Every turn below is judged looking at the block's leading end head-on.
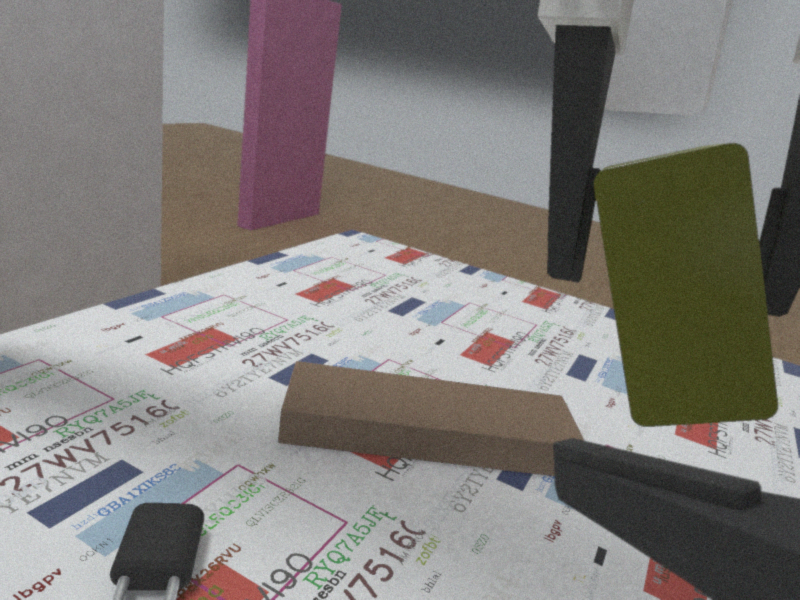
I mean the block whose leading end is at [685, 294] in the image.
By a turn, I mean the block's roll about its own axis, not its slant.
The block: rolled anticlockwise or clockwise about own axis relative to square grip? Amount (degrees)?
anticlockwise, 19°
